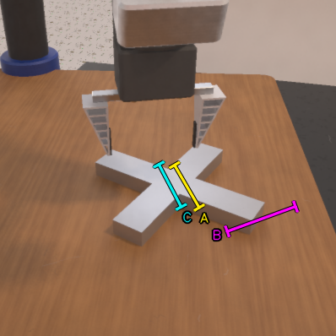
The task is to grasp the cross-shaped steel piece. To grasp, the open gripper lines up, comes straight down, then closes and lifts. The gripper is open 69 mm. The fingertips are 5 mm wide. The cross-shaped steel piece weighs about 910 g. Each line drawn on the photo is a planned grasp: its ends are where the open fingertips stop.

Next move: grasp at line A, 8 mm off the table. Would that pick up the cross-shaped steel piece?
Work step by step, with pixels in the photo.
Open fingertips: (174, 165) and (199, 207)
Way in: a finger hits the cross-shaped steel piece at (202, 202).
Answer: No
